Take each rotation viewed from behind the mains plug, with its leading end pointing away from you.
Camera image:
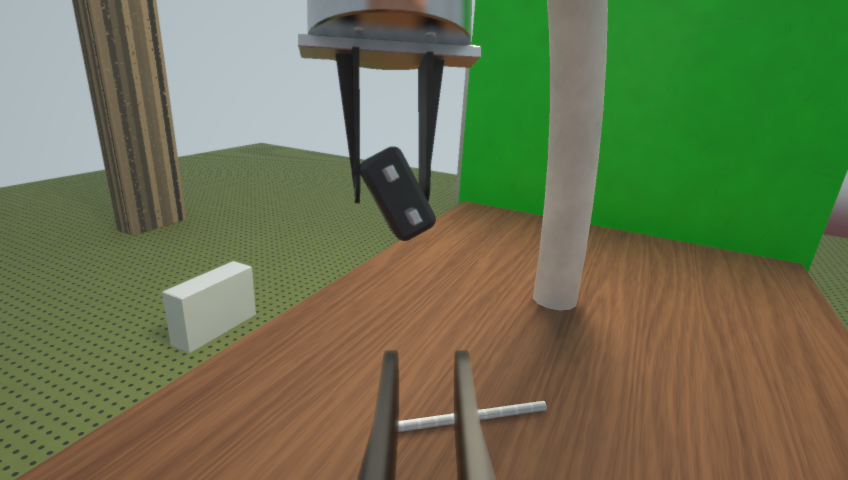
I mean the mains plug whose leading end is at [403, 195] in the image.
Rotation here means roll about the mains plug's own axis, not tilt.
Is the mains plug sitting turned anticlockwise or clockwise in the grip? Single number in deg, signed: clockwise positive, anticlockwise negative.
+28.6
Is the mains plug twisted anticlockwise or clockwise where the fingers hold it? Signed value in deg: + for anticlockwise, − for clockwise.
-28.6
